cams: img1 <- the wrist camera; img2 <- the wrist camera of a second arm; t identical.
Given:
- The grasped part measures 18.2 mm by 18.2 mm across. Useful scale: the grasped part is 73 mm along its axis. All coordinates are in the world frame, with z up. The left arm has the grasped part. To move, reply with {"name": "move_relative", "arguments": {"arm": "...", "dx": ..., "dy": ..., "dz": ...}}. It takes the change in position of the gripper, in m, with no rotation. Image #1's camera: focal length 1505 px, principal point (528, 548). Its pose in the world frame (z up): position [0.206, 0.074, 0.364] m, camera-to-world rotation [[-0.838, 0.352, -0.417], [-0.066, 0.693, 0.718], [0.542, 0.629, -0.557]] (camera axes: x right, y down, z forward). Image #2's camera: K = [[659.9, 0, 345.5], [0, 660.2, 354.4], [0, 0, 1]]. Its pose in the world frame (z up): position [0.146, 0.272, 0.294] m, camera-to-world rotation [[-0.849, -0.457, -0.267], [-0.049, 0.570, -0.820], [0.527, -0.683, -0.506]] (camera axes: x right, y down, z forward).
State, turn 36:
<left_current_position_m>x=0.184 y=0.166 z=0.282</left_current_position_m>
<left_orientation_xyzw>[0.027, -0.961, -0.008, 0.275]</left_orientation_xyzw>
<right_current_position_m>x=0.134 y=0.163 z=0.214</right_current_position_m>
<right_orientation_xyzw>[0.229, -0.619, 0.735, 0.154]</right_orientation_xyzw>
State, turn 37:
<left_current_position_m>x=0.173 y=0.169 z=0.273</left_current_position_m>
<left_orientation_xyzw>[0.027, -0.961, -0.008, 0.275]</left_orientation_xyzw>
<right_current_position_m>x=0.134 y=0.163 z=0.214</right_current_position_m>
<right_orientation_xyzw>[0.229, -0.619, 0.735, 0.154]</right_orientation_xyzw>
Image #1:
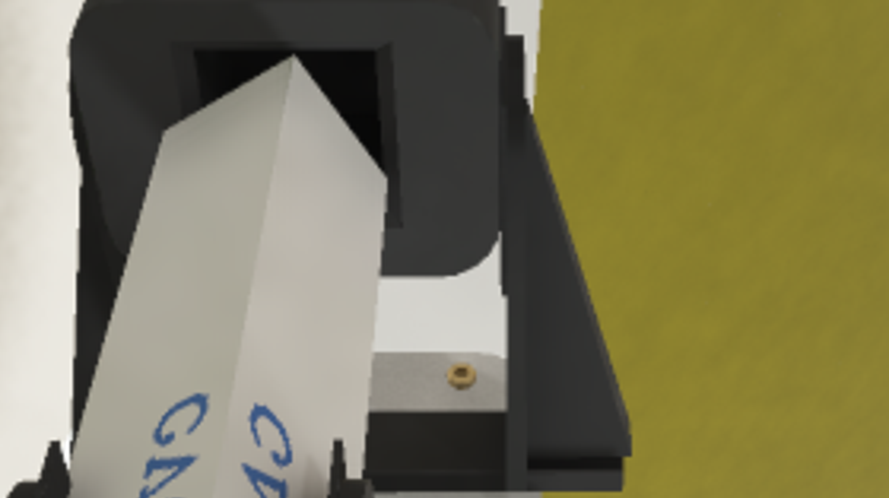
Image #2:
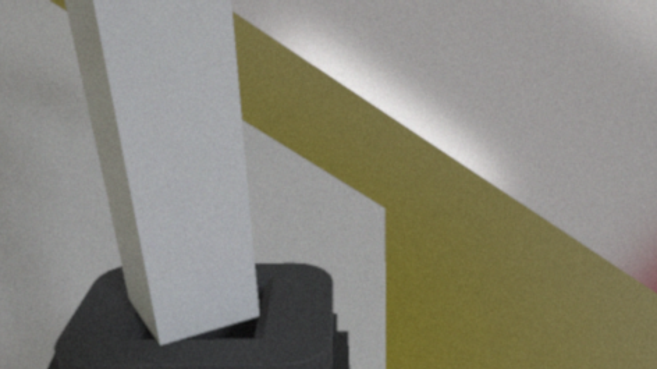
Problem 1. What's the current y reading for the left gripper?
0.169
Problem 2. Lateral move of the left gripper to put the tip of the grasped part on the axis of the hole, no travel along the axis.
{"name": "move_relative", "arguments": {"arm": "left", "dx": -0.001, "dy": -0.002, "dz": 0.001}}
